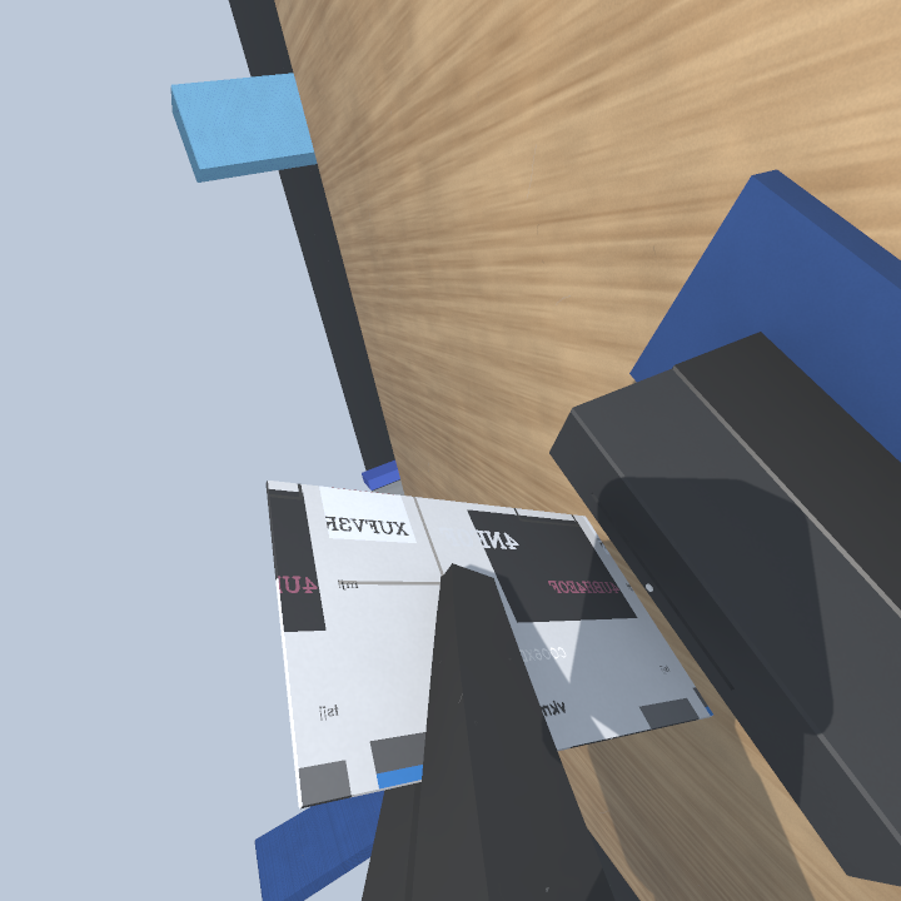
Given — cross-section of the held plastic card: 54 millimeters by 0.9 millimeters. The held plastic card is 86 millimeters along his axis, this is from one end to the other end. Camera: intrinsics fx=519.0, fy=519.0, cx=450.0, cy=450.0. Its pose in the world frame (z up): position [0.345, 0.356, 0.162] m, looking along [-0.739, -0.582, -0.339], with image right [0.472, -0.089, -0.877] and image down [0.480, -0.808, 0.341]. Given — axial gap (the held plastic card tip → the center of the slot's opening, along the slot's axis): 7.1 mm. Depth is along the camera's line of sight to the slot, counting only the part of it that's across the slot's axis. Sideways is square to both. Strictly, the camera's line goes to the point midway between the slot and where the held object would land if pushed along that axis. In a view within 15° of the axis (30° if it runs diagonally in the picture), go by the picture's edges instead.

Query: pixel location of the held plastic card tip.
(639,602)

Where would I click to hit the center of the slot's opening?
(656,582)

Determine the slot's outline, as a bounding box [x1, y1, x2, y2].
[592, 494, 732, 687]

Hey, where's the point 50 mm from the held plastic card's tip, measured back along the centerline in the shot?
(470,604)

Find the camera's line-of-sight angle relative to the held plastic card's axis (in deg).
37 degrees

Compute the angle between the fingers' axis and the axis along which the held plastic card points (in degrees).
70 degrees

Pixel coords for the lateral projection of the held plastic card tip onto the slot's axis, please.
(634,595)

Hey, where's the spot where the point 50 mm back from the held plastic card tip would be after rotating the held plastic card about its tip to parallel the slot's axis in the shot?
(458,707)

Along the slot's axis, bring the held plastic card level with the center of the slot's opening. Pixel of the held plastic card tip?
(661,589)

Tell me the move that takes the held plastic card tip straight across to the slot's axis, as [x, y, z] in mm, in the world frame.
[-1.8, 0.7, 0.0]

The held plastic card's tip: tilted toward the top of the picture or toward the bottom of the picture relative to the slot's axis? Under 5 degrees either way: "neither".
down

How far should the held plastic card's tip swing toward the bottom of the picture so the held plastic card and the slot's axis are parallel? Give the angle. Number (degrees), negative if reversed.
-17

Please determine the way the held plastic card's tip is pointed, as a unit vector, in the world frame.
[0.07, -0.50, -0.86]

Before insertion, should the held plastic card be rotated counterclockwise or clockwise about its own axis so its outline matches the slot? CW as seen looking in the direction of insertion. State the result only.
clockwise

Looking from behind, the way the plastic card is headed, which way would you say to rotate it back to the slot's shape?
Clockwise.

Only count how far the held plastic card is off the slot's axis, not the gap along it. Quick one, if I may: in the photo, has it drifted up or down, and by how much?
Down, 2 mm

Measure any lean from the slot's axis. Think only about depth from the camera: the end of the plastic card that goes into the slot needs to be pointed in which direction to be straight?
Toward the camera

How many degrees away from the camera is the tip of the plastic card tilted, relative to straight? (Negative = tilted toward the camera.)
26°

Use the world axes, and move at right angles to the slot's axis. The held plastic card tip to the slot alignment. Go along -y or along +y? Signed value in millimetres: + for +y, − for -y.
+1
